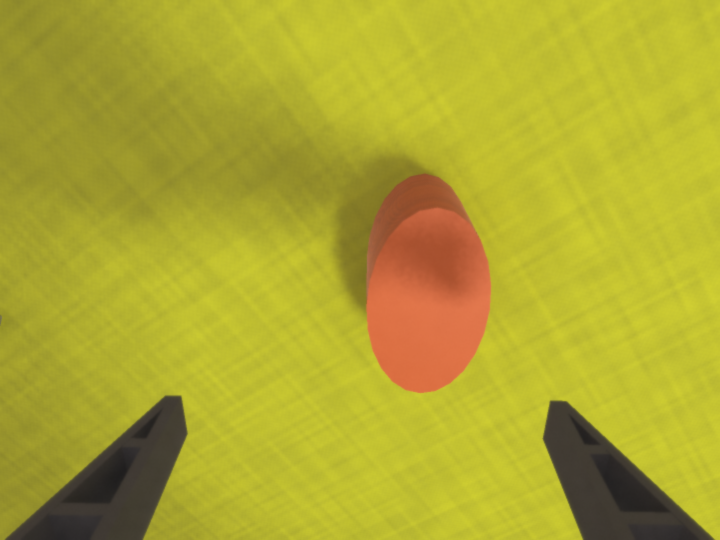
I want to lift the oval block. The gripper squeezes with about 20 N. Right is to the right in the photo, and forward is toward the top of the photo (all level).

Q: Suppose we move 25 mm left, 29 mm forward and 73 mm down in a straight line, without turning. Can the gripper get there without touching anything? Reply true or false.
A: false
